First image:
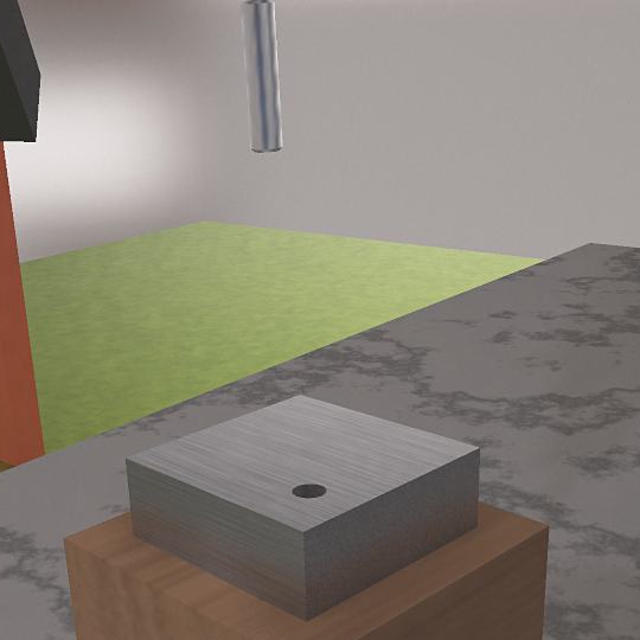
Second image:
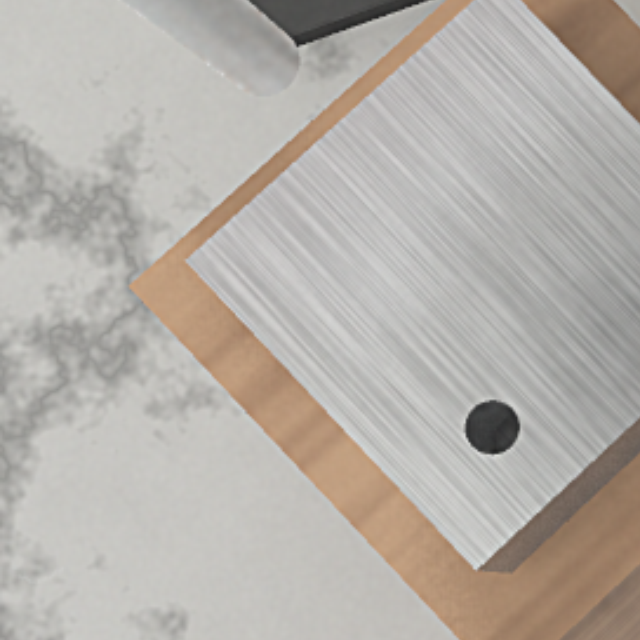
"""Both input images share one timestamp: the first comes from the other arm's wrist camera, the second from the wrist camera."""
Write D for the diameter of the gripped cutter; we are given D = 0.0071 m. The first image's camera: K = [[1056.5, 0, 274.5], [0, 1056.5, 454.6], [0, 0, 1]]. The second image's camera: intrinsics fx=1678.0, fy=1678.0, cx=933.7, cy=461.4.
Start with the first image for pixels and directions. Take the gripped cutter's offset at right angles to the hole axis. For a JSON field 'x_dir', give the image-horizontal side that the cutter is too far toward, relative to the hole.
left
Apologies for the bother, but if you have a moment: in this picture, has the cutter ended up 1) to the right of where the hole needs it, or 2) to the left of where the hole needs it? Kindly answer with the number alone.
2
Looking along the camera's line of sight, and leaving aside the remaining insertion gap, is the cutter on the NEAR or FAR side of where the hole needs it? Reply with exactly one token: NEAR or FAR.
FAR
